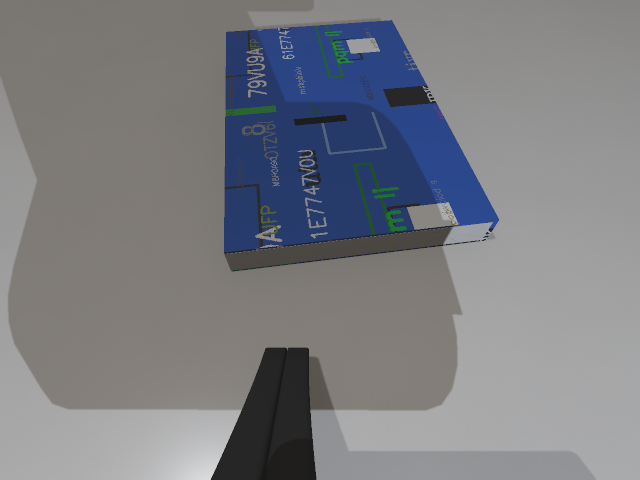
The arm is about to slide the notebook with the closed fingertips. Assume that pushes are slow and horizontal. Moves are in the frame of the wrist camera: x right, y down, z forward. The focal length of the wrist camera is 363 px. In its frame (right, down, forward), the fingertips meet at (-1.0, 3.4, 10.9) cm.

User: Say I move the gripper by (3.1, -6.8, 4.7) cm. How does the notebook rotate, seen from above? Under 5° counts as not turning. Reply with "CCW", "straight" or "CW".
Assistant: CCW

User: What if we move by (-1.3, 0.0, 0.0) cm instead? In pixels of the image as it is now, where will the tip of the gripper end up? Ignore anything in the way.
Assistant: (244, 352)

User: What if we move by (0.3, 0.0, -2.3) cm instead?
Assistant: (292, 382)
